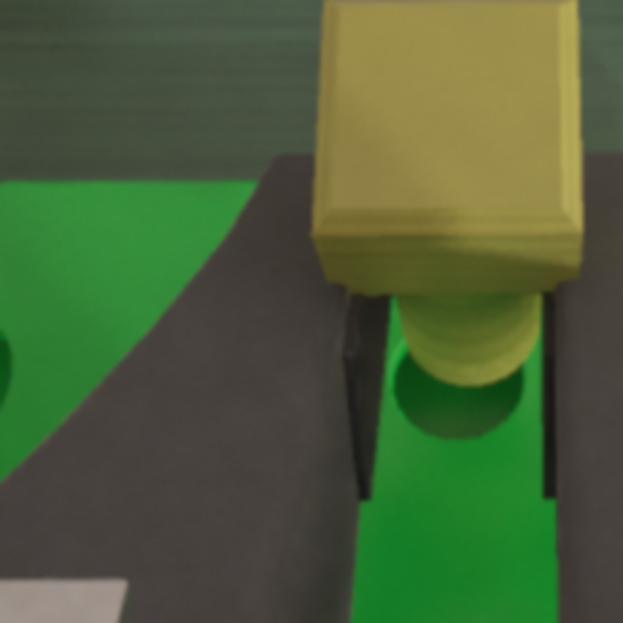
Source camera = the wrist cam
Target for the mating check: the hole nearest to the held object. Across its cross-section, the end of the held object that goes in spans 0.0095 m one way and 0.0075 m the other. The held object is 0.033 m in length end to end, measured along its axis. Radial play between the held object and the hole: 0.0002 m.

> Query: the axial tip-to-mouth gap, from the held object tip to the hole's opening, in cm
1.1 cm

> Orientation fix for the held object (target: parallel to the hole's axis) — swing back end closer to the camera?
No

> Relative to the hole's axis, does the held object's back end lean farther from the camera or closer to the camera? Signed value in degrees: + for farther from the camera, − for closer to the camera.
-7

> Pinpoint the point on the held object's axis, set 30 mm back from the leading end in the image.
[450, 130]

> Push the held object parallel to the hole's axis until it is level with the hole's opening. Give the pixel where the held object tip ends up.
[476, 380]

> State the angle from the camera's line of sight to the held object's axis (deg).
19°

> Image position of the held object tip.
[470, 318]

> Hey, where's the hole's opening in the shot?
[457, 376]

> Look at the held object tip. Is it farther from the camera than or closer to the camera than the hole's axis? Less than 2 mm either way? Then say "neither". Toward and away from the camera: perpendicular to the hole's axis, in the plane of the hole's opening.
neither

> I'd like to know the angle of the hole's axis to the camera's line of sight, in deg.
24°
